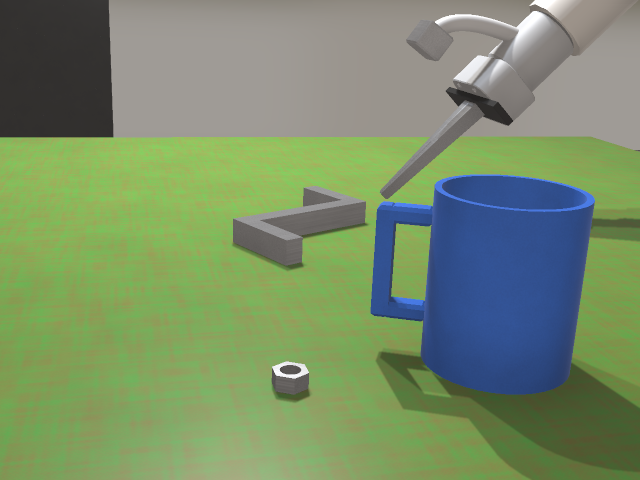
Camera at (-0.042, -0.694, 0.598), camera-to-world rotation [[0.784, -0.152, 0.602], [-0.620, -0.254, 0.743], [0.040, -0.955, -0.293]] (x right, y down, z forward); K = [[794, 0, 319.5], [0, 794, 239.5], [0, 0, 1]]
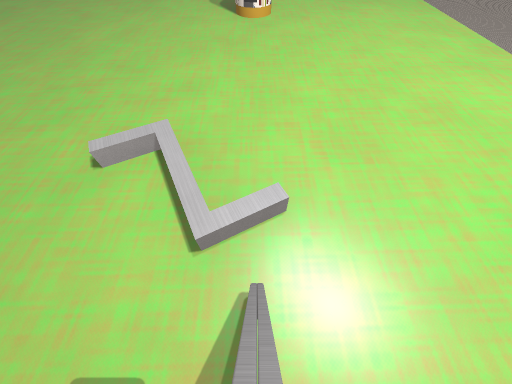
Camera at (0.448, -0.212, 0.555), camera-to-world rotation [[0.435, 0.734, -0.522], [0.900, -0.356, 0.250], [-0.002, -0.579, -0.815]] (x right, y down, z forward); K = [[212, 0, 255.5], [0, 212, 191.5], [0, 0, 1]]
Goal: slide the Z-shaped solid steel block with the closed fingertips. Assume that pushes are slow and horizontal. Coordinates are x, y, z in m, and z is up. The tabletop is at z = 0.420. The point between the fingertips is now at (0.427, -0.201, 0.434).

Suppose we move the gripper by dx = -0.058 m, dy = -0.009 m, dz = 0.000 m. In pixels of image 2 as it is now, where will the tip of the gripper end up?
(206, 209)

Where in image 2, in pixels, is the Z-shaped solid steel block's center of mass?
(181, 174)

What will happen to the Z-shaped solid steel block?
It slides along with almost no turn.

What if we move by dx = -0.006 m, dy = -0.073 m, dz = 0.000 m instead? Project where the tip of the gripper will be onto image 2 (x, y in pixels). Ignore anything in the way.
(107, 350)
